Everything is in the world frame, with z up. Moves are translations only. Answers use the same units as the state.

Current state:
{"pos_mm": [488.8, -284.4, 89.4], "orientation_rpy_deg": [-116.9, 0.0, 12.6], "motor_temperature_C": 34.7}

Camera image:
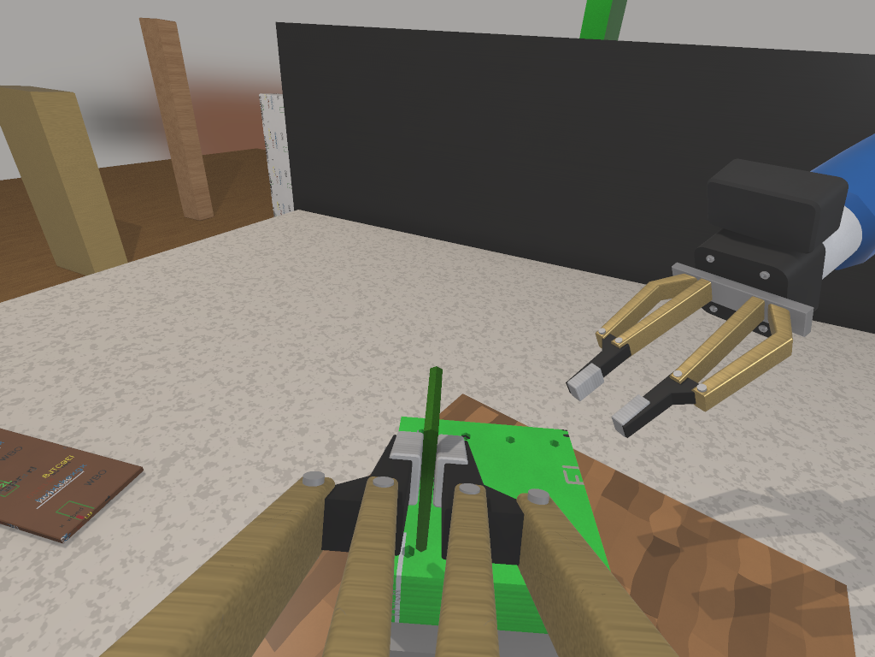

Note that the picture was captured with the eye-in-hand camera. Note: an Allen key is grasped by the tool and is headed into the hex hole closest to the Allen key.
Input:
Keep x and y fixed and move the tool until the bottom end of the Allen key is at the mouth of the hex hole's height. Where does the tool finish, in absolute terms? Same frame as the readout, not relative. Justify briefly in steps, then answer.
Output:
Now at [488.8, -284.4, 89.4]
Move by [0.0, 0.0, -7.8]
x: 488.8 + 0.0 = 488.8
y: -284.4 + 0.0 = -284.4
z: 89.4 - 7.8 = 81.6
=> [488.8, -284.4, 81.6]
